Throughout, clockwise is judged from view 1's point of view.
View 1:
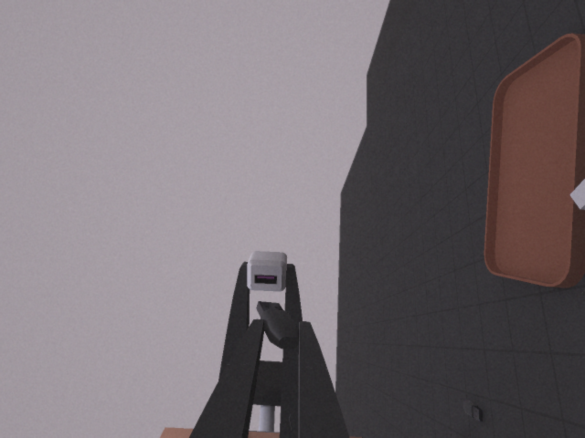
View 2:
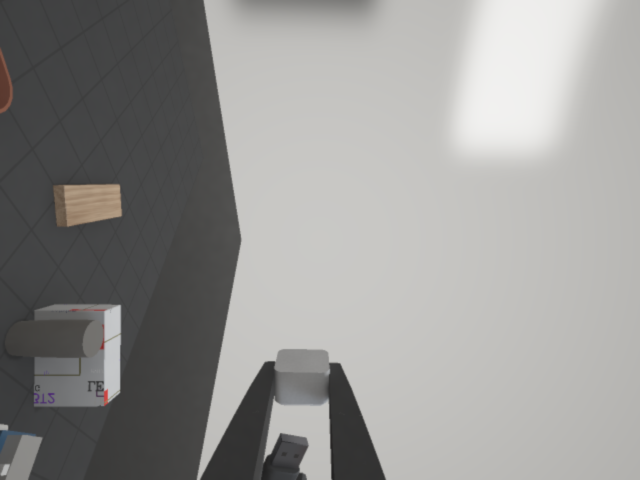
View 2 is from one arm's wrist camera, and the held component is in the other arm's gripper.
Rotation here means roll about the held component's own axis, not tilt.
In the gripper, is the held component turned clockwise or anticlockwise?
clockwise
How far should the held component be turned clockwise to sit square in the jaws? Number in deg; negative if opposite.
-14.5
